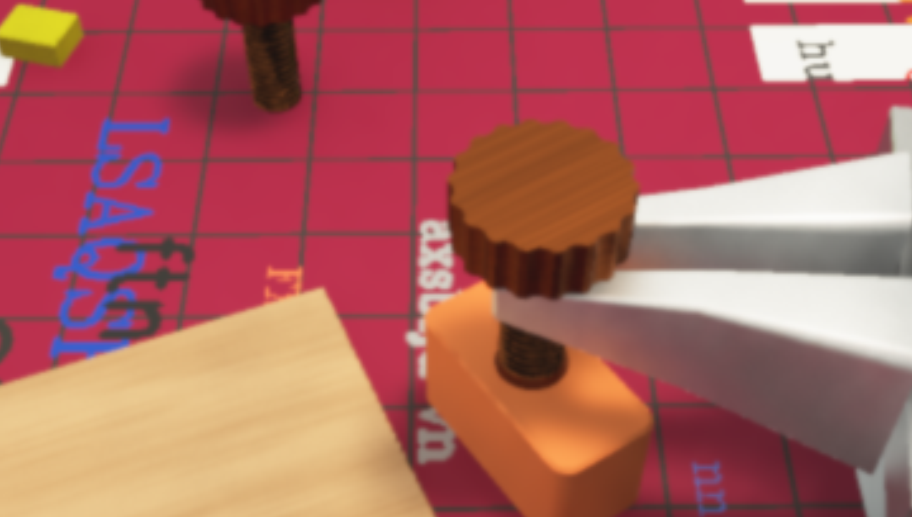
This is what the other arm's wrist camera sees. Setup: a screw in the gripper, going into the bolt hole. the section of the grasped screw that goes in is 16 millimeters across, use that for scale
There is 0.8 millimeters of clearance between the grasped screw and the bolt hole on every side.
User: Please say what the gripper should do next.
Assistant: It's lined up and straight, so slide it straight in.
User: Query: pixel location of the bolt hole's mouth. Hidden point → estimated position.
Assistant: [531, 360]
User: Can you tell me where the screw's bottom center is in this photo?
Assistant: [530, 356]
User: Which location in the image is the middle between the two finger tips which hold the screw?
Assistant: [498, 264]
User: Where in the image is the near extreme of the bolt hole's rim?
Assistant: [529, 390]
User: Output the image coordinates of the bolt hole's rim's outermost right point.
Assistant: [569, 363]
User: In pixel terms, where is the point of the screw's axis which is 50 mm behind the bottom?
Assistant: [542, 197]
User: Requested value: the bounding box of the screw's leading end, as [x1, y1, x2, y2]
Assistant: [499, 332, 561, 380]
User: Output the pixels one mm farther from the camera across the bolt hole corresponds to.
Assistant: 3.3
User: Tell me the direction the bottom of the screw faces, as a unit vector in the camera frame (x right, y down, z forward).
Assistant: [0.00, 0.59, 0.81]
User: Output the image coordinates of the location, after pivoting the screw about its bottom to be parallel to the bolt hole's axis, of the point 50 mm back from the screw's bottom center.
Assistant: [542, 196]
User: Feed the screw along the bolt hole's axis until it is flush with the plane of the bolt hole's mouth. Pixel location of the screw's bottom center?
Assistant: [530, 360]
